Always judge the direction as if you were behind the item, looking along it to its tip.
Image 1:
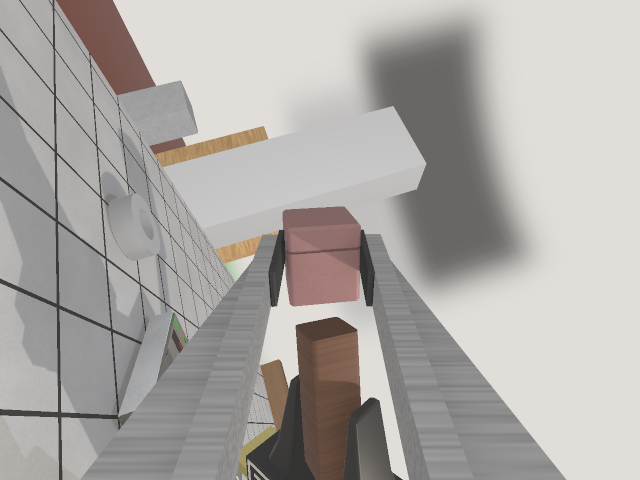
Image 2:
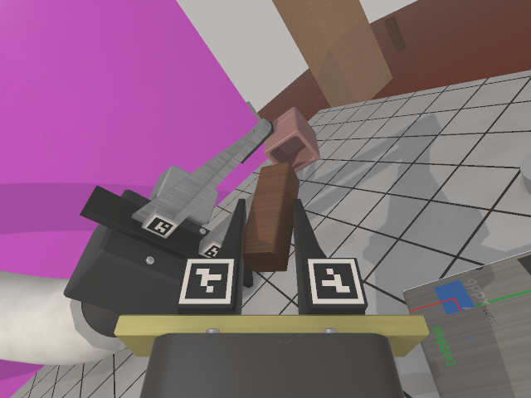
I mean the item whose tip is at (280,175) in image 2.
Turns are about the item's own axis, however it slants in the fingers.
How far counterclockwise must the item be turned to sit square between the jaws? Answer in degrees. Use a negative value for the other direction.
-25
